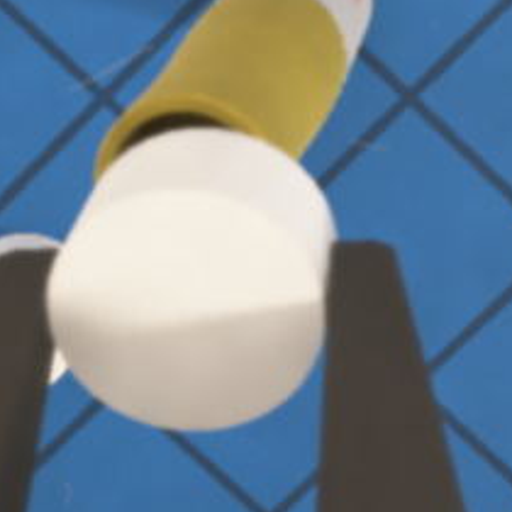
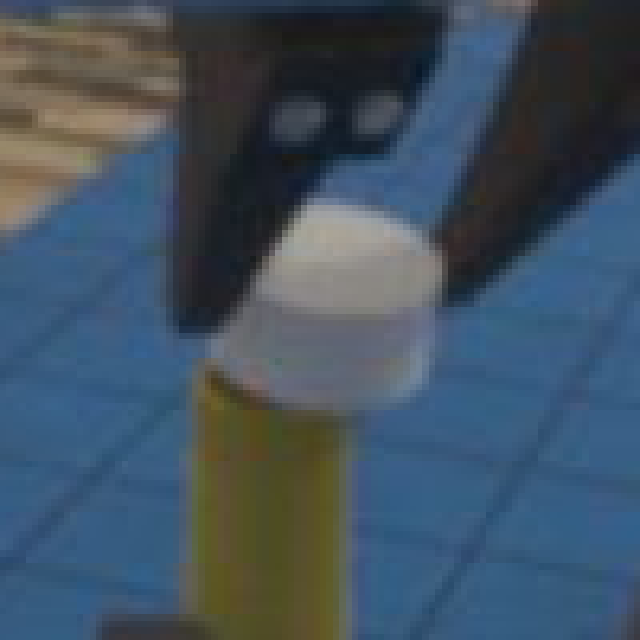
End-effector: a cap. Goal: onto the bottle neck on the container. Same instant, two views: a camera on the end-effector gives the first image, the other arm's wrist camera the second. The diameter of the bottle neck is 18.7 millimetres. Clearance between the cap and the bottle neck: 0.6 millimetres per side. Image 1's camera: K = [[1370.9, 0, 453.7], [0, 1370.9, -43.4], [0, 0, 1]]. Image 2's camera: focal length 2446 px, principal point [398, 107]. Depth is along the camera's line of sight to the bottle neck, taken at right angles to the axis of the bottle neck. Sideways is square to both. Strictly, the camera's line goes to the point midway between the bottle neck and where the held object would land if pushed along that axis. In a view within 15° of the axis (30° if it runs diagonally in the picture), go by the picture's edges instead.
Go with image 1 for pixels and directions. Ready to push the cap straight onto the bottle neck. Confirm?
No. Tilt the cap's rear end 5° to the left and 7° nearer to the camera, pivoting on its leading end. Move the cap 5.2 mm to the left and 1.9 mm nearer to the camera. Then guide it straight on.
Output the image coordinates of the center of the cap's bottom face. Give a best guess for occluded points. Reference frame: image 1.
[210, 242]
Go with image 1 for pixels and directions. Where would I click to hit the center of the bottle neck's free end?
[185, 184]
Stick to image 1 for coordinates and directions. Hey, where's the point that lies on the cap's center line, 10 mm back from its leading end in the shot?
[191, 298]
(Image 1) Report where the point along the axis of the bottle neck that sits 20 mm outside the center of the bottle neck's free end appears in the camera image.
[134, 258]
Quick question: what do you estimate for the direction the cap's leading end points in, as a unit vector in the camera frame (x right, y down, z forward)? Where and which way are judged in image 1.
[0.01, -0.31, 0.95]
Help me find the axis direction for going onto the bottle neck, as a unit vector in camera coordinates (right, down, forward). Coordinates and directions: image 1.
[0.02, -0.16, 0.99]
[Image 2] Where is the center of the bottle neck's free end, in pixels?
[273, 380]
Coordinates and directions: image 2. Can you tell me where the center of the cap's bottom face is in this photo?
[318, 353]
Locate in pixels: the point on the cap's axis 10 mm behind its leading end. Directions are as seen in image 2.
[329, 277]
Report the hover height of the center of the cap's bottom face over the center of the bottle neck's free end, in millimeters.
4.7 mm
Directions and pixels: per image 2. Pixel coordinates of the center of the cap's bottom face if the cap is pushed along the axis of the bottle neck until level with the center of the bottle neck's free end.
[316, 390]
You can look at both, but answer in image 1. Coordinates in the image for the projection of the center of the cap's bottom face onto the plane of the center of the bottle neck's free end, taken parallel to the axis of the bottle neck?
[219, 225]
